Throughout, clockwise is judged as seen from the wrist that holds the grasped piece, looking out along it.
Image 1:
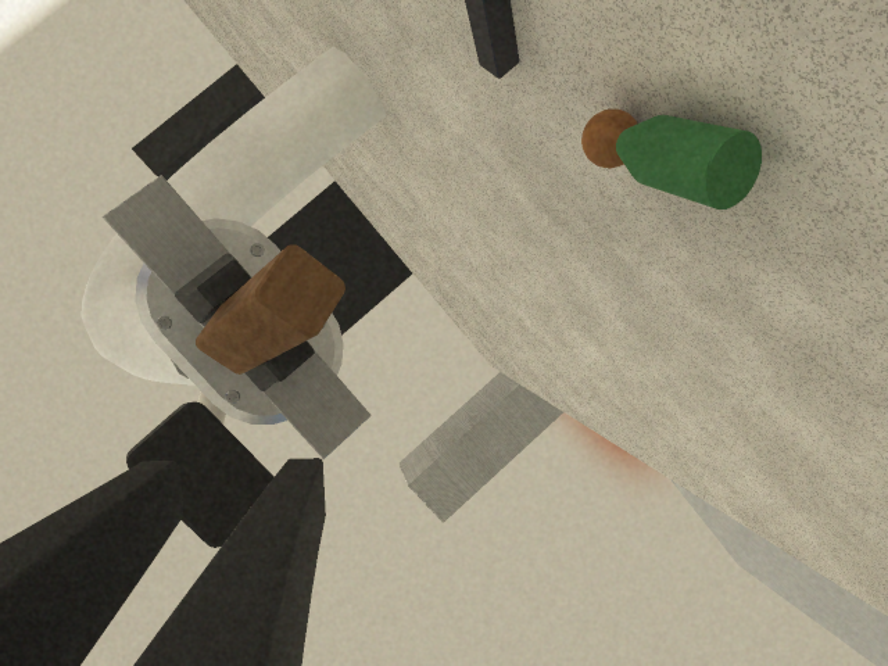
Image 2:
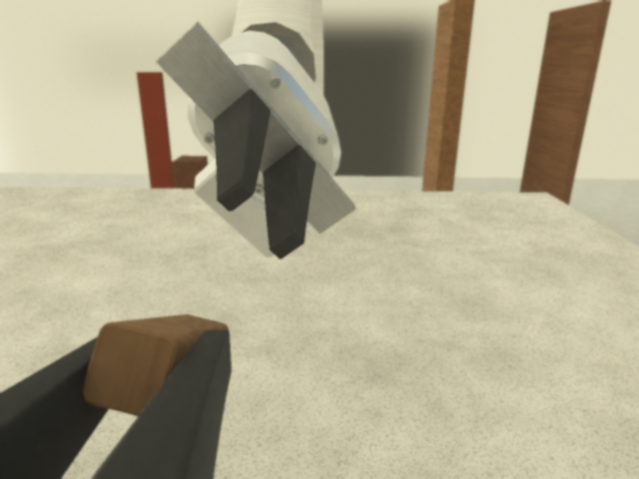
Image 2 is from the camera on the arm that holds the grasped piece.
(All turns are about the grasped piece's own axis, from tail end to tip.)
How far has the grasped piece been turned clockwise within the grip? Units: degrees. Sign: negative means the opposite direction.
14
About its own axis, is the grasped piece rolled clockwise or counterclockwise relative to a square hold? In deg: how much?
Clockwise, 14°
